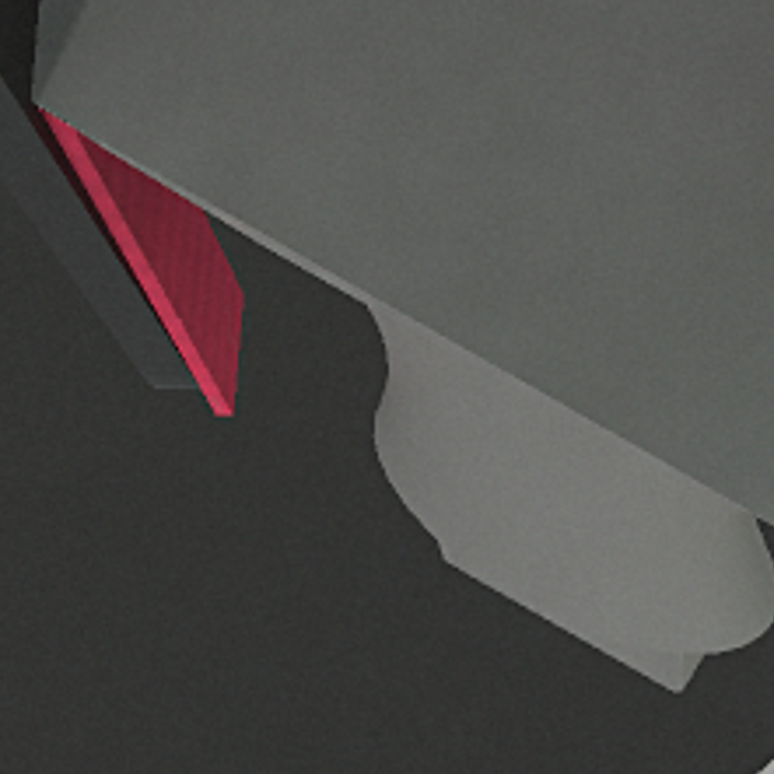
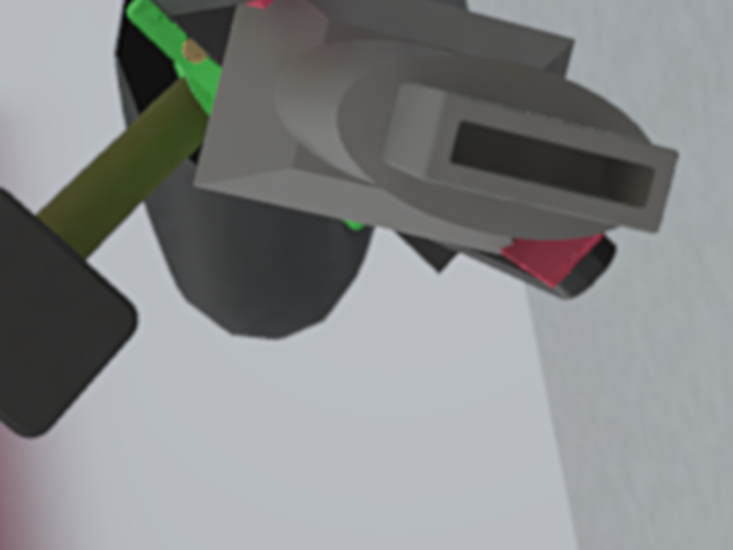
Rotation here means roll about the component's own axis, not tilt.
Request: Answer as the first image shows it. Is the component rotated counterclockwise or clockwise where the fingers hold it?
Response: clockwise
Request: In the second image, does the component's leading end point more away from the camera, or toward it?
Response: toward
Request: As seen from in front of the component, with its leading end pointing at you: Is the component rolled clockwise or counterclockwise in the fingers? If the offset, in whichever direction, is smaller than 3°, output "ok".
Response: counterclockwise
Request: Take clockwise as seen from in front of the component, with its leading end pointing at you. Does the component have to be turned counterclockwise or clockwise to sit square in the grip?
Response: clockwise
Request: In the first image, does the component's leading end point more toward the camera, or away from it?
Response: away
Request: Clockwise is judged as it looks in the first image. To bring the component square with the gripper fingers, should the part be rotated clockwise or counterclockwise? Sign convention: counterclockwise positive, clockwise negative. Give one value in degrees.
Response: 30
